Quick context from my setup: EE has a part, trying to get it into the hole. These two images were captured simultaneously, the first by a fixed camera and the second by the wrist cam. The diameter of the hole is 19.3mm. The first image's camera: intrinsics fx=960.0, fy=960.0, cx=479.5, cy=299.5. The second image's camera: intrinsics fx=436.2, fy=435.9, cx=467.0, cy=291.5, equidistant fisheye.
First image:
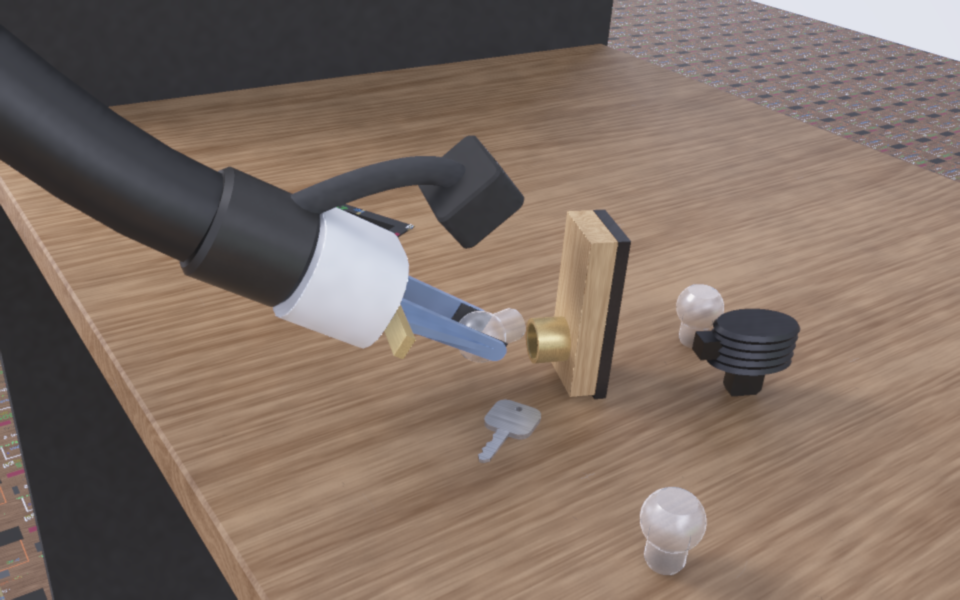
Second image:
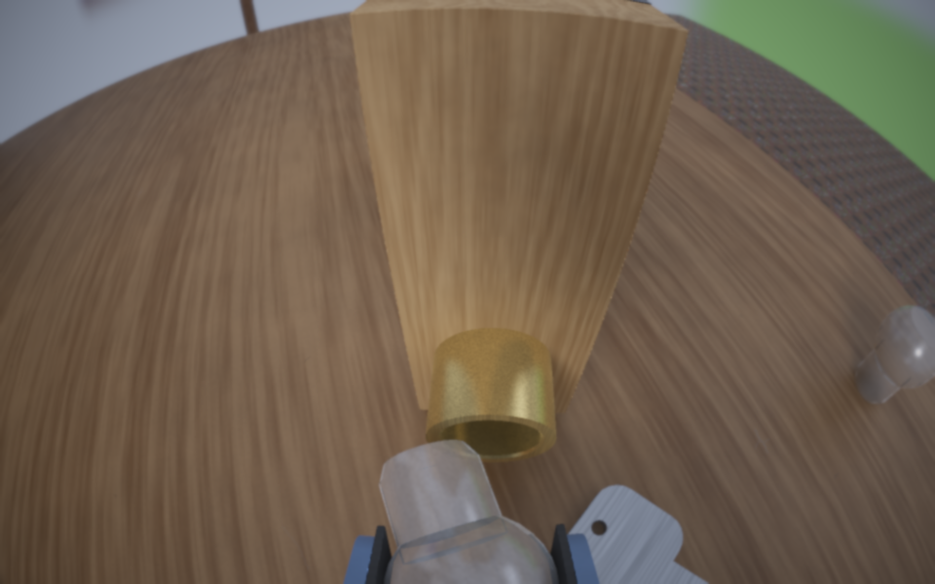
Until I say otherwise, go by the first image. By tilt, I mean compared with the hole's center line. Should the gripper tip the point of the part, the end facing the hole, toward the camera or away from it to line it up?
Toward the camera
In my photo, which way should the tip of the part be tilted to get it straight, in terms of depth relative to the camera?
Toward the camera
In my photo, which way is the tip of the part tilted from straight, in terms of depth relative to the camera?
Away from the camera
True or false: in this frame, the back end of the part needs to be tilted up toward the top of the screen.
True
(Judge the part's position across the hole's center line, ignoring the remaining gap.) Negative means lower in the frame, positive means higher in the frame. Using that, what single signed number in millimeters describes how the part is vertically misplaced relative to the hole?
+11 mm
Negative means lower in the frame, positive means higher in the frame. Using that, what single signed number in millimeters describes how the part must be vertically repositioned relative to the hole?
-11 mm
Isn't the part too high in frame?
Yes
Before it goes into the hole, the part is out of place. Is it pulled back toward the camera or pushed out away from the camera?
Pushed out
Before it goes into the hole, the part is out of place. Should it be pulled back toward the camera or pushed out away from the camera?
Pulled back
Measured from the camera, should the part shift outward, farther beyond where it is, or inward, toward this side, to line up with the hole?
Inward
